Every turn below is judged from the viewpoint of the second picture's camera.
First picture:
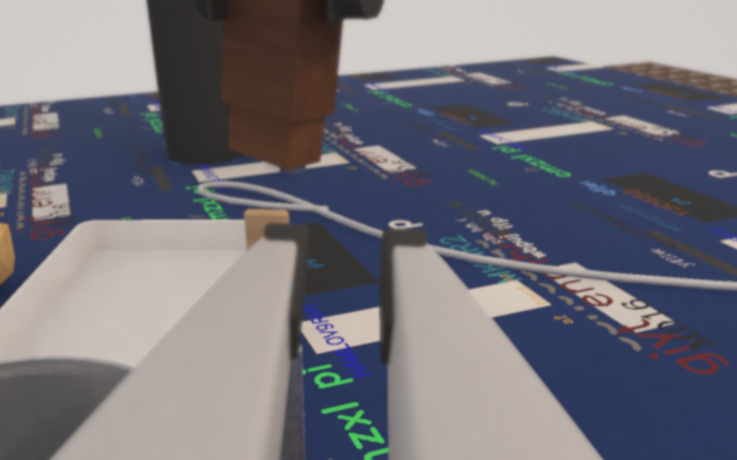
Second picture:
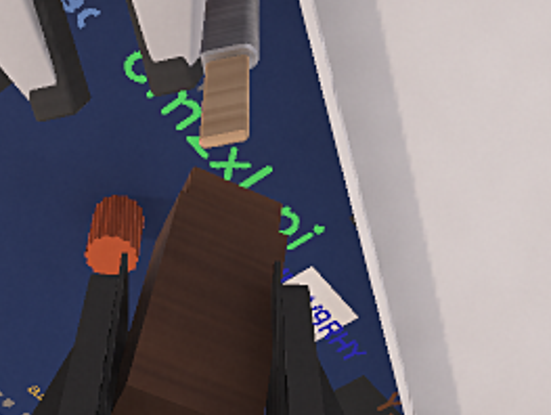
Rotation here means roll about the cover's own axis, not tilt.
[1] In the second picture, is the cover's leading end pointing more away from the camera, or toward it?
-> away

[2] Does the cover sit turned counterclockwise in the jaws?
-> no
